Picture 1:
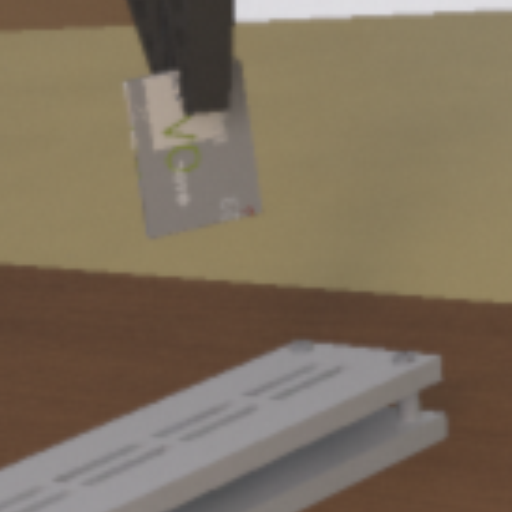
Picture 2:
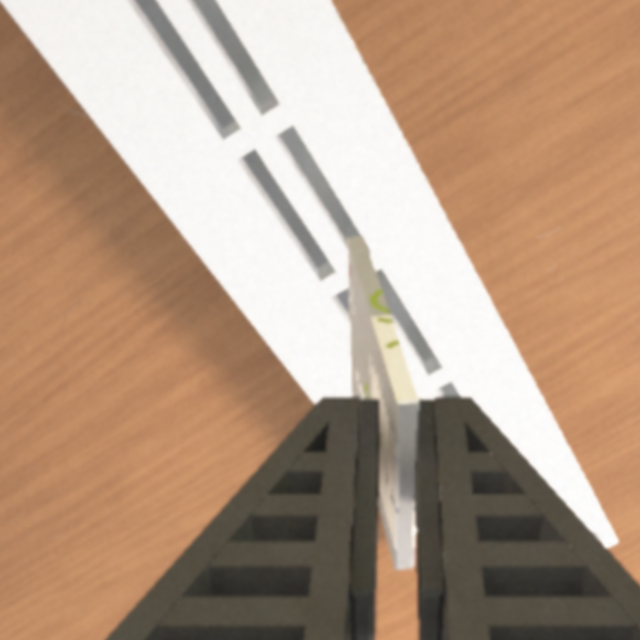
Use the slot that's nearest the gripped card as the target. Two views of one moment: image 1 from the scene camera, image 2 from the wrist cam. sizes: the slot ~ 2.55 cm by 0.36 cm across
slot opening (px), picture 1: x=223, y=422
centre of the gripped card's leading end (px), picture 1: x=205, y=225
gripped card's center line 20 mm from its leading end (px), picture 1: x=191, y=128
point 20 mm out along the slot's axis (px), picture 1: x=212, y=326
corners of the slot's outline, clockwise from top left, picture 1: x=175, y=439, x=256, y=403, x=269, y=404, x=189, y=441
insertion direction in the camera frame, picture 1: [0.07, 0.97, 0.23]
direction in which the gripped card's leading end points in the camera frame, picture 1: [0.10, 0.96, 0.27]
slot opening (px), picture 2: x=325, y=197
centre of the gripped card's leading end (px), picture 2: x=357, y=321
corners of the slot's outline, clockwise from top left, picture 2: x=273, y=136, x=293, y=124, x=372, y=252, x=354, y=262
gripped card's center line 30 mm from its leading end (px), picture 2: x=402, y=480
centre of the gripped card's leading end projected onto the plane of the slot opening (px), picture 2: x=323, y=191
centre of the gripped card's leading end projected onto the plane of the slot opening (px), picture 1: x=227, y=420
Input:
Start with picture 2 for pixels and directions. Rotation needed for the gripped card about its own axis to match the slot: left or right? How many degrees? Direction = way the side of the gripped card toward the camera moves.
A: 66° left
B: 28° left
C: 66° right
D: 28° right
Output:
B
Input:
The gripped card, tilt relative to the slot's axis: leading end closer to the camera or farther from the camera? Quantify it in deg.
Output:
closer, 3°
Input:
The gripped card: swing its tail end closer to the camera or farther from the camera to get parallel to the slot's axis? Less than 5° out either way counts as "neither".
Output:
neither
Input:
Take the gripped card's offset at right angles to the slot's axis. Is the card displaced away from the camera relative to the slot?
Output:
No
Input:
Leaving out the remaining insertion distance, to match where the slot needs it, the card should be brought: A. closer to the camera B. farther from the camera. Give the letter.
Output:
B
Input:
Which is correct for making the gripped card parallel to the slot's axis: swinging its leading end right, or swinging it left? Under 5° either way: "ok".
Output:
ok
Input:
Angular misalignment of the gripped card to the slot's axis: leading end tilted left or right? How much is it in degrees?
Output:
left, 1°
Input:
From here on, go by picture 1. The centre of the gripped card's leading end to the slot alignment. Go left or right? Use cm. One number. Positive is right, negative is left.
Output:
-0.08
